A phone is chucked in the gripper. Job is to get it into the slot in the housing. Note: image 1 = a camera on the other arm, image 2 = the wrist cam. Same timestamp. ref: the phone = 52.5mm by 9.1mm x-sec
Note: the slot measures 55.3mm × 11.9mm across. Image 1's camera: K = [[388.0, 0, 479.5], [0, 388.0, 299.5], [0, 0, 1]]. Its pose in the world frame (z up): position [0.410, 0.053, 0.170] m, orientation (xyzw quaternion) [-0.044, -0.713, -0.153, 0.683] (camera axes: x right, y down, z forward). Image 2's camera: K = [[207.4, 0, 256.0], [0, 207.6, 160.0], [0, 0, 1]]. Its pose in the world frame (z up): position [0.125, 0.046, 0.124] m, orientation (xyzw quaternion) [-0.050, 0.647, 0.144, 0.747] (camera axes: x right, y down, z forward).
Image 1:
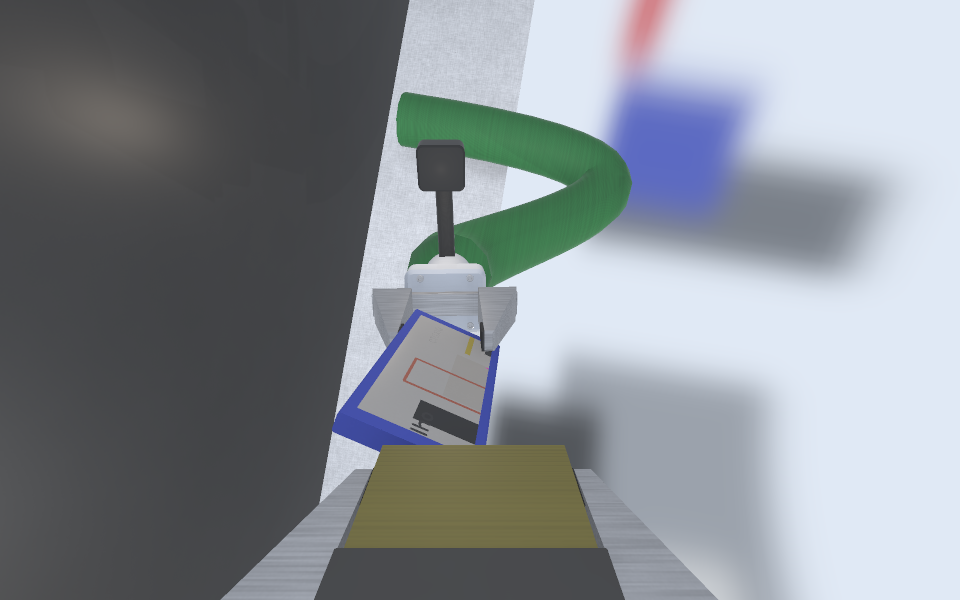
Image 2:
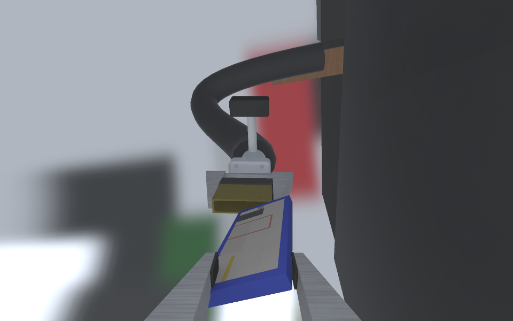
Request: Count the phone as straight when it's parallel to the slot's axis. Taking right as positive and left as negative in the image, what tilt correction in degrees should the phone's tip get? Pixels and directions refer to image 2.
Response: -6.8°

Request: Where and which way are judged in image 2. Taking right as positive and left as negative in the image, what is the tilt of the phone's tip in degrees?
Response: 6.8°

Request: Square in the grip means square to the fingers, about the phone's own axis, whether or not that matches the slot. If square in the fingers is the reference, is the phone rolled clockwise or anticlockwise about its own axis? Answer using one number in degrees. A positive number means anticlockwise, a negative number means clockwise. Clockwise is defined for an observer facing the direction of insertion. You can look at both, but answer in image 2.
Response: 23.1

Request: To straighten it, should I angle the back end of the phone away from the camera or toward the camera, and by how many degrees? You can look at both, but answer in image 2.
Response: Away from the camera, 2.2 degrees

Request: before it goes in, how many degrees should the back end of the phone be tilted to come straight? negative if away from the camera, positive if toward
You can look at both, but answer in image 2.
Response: -2.2°

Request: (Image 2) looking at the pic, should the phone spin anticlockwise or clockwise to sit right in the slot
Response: clockwise

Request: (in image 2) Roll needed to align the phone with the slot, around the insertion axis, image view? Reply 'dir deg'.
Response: cw 23.4

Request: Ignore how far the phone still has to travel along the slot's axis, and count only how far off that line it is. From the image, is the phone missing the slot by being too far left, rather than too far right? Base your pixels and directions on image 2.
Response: No

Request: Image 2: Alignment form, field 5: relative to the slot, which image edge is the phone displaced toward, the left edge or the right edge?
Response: Right edge

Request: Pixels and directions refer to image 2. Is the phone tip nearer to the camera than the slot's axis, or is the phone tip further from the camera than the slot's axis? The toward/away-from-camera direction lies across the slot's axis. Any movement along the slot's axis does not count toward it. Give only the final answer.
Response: nearer

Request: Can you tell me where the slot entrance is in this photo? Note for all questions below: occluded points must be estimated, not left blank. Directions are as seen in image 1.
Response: (473, 464)

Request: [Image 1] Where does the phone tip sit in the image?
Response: (406, 452)

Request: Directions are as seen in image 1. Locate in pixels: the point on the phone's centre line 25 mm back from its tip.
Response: (424, 408)

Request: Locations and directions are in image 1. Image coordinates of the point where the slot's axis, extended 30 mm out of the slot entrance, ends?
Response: (474, 413)

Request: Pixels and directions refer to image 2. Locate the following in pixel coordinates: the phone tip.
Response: (265, 207)

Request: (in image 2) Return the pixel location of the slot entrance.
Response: (241, 206)

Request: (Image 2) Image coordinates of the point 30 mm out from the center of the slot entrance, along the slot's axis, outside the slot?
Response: (237, 224)

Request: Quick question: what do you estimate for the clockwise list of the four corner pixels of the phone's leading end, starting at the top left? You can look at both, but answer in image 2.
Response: (238, 211), (289, 194), (293, 203), (242, 220)

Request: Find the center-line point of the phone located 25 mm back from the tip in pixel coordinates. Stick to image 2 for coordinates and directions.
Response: (261, 221)

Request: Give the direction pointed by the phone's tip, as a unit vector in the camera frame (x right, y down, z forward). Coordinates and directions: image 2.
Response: [0.17, -0.22, 0.96]

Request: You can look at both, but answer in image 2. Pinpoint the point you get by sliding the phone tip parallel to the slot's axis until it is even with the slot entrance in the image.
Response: (265, 205)

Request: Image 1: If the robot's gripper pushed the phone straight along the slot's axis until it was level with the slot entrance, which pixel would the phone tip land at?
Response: (404, 460)
